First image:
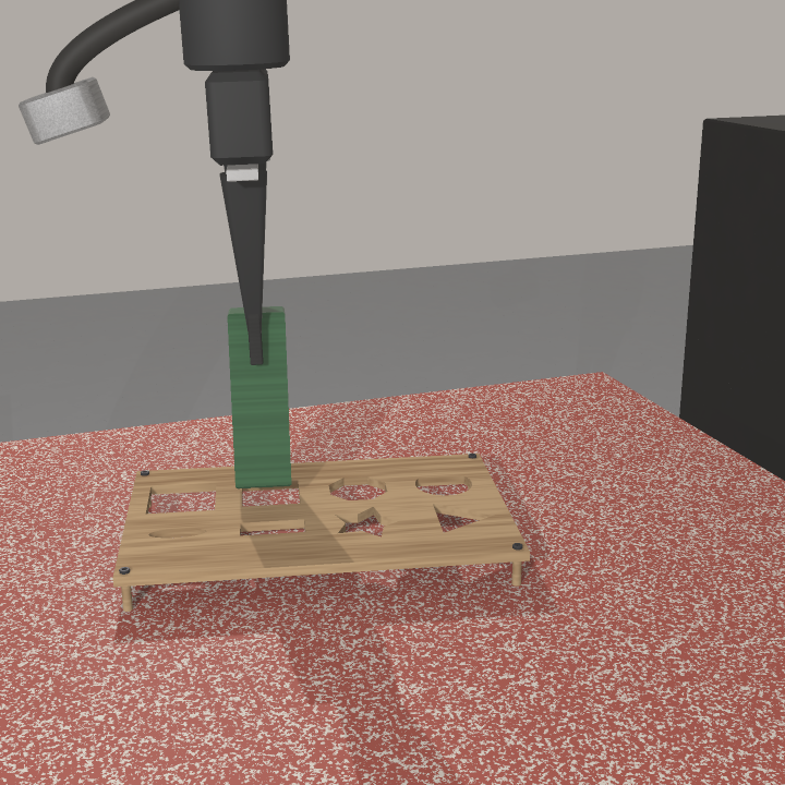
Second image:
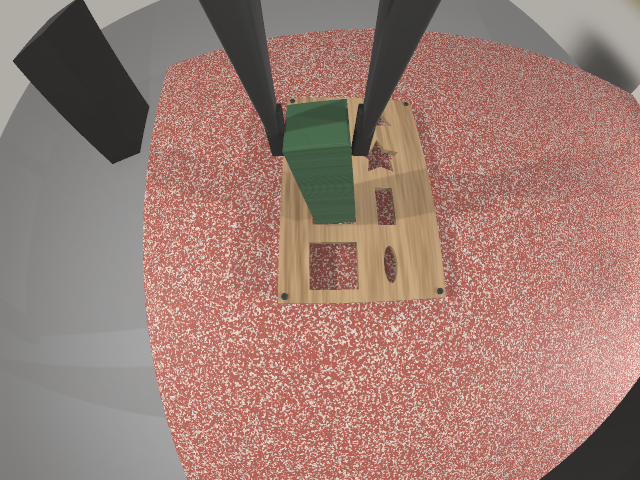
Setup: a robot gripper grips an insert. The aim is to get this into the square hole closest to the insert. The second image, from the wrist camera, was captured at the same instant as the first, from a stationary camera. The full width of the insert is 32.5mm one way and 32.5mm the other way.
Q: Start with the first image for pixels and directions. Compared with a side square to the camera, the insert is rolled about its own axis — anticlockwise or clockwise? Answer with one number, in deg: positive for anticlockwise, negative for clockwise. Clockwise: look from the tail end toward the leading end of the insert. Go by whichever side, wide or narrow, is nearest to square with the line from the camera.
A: -1
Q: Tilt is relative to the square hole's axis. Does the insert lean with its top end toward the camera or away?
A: away
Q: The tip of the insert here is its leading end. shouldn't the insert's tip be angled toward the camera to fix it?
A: no
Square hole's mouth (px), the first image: (270, 493)
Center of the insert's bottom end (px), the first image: (263, 480)
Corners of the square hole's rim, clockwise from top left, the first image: (242, 483), (298, 480), (300, 503), (242, 506)
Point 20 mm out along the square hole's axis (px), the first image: (269, 462)
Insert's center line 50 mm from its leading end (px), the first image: (260, 398)
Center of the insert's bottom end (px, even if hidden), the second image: (335, 205)
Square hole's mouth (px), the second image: (332, 205)
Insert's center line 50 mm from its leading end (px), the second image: (328, 174)
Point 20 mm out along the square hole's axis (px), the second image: (333, 195)
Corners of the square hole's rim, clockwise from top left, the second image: (312, 188), (350, 188), (352, 224), (312, 224)
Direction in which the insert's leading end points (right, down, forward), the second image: [0.15, 0.29, 0.95]
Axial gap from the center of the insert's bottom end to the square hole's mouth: 0.009 m
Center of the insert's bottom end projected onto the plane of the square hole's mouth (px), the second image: (334, 209)
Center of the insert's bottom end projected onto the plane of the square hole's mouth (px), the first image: (264, 495)
